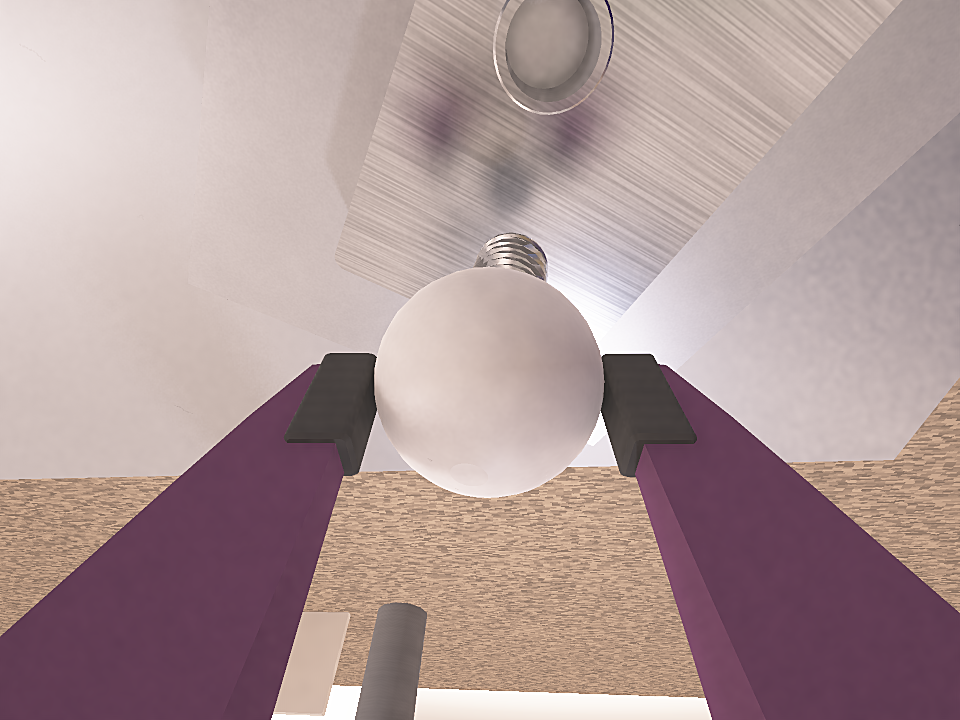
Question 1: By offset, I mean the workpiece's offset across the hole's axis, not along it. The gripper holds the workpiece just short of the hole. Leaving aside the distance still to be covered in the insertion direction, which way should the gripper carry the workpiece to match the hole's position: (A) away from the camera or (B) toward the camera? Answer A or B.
B

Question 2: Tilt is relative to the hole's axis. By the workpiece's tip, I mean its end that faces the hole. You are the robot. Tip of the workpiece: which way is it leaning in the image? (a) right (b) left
a

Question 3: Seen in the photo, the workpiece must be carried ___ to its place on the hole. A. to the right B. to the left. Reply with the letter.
A
